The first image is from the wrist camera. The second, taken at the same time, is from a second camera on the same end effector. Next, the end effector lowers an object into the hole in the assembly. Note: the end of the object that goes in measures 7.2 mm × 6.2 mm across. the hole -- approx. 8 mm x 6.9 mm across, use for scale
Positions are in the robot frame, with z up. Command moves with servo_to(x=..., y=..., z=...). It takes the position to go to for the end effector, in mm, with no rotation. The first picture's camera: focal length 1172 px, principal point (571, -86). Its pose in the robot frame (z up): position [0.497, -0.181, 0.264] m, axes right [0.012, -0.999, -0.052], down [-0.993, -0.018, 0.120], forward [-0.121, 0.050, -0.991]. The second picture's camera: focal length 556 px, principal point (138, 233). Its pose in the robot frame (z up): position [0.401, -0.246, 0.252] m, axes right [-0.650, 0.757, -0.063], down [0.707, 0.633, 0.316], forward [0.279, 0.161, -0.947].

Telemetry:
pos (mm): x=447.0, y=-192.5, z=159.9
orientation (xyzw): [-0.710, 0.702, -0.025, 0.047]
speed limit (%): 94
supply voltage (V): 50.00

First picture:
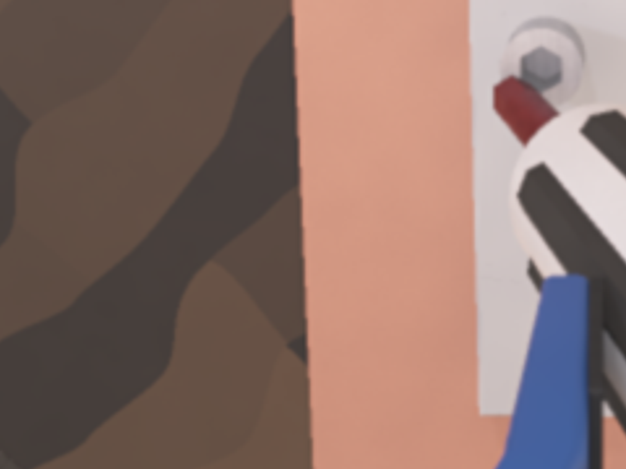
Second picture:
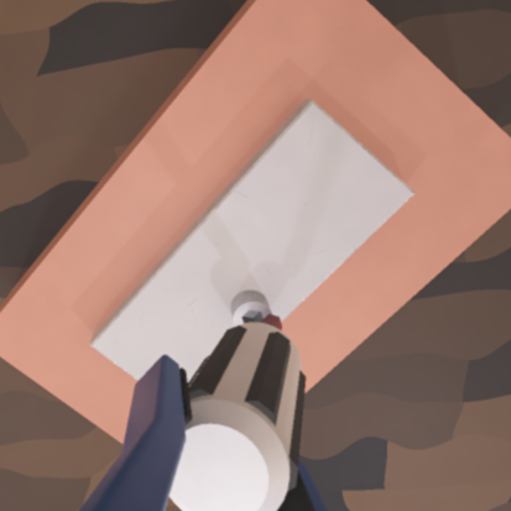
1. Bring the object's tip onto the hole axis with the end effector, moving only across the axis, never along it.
servo_to(x=450.9, y=-197.2, z=159.9)
